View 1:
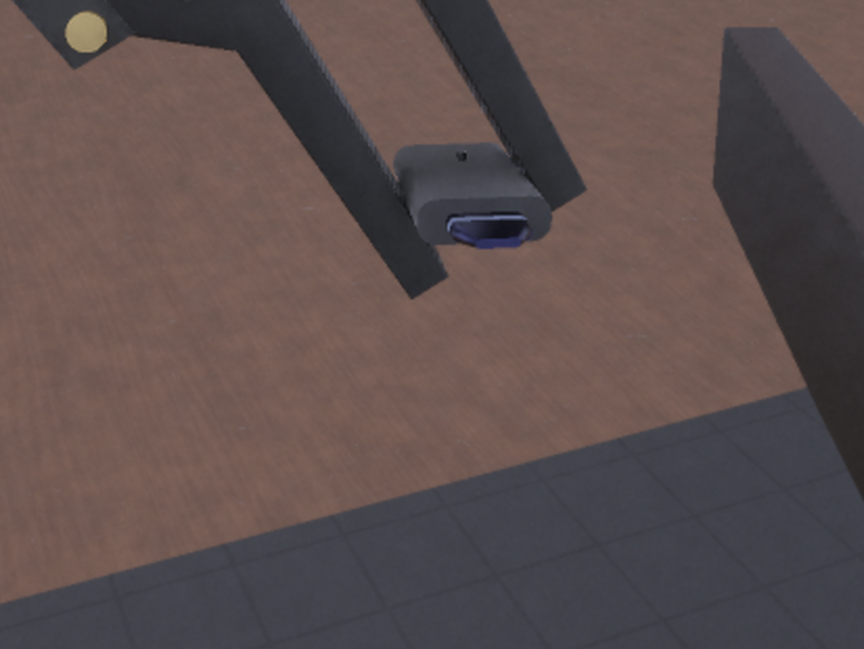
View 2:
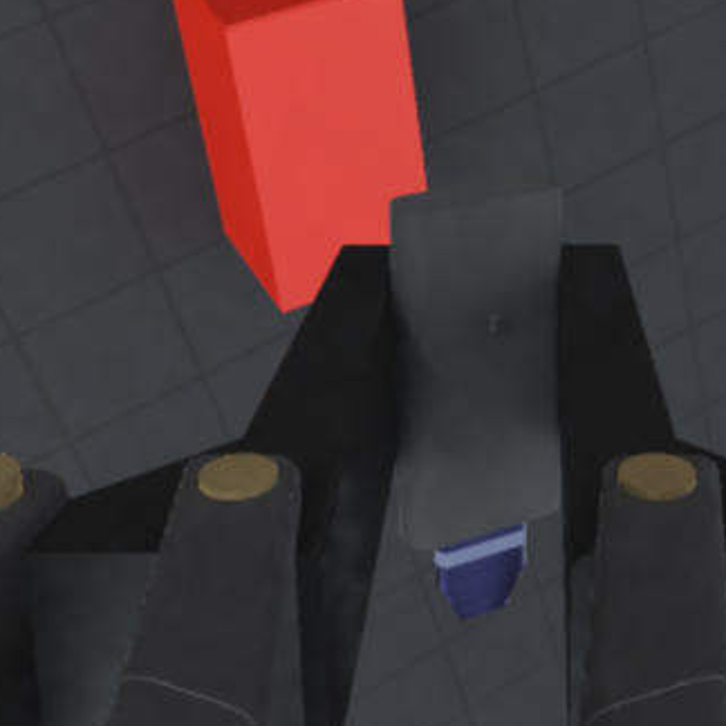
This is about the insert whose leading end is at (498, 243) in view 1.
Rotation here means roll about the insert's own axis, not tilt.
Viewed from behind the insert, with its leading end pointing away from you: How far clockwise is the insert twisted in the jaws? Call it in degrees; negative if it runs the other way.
-30
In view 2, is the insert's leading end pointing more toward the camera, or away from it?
Away
